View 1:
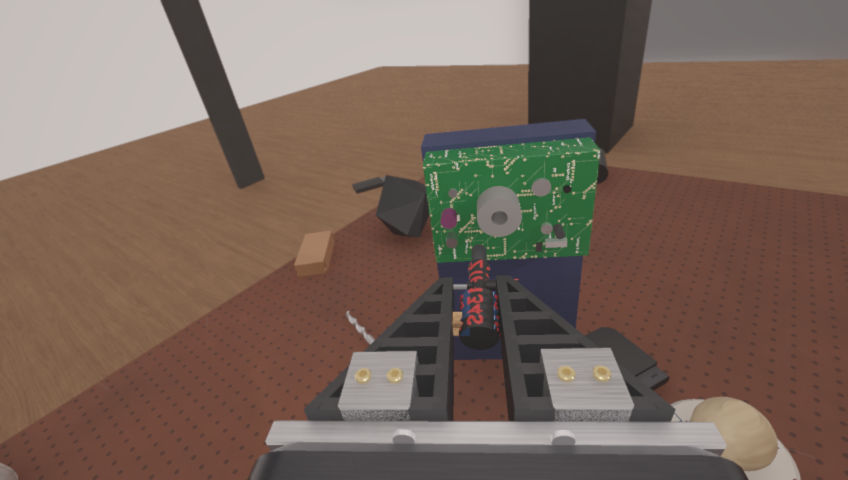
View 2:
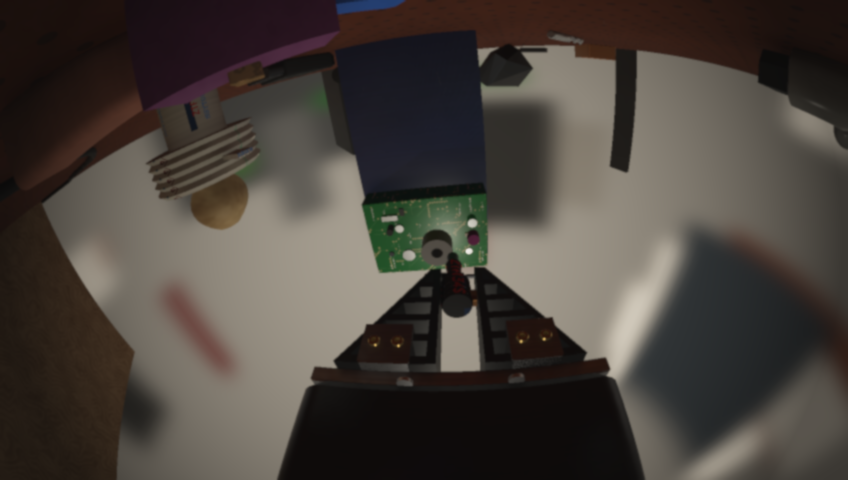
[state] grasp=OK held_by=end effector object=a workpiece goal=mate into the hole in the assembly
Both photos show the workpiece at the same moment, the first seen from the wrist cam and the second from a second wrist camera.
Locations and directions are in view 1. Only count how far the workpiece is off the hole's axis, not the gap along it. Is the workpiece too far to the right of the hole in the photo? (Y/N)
N
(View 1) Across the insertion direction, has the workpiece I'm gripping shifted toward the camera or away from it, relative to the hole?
It has shifted away from the camera.
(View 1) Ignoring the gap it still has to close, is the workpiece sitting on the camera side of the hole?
No
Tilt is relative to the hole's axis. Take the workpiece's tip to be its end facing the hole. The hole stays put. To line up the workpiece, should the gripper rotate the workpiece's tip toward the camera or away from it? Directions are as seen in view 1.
Rotate the tip 7.4° away from the camera.
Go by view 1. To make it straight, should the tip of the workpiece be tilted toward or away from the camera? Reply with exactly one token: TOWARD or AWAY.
AWAY
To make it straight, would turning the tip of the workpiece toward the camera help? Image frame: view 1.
No
